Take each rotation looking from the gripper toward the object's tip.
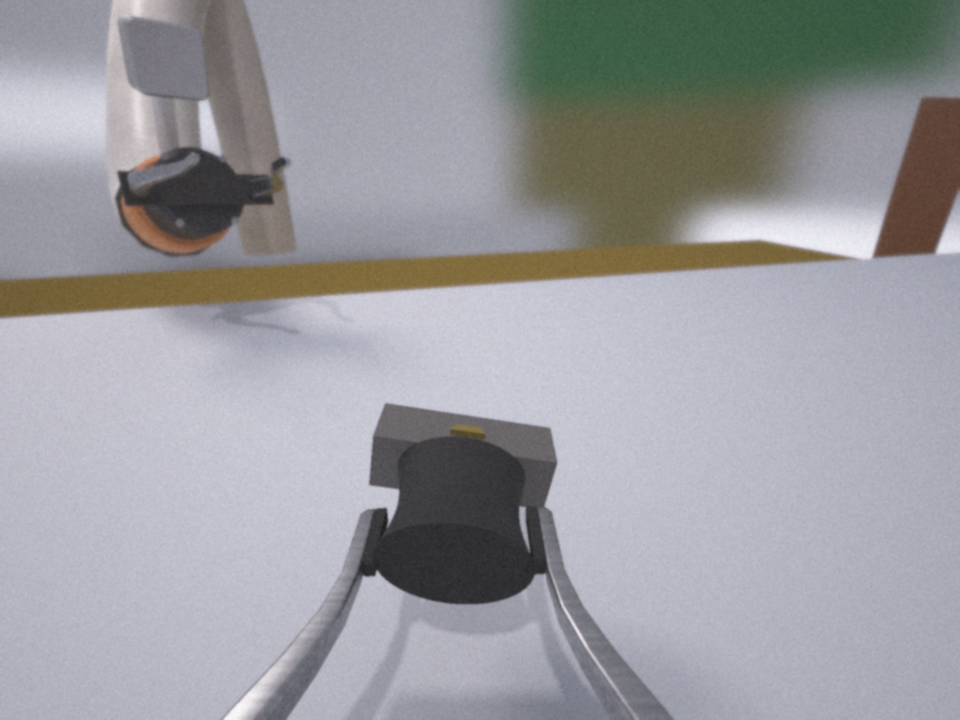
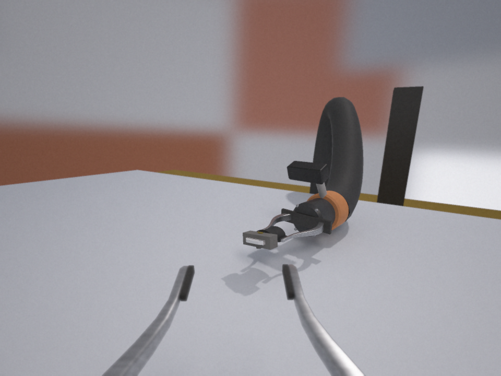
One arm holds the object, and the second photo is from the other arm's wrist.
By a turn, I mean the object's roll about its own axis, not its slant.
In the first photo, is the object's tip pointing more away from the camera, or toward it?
Away
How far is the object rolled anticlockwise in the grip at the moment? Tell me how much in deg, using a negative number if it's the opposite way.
-10
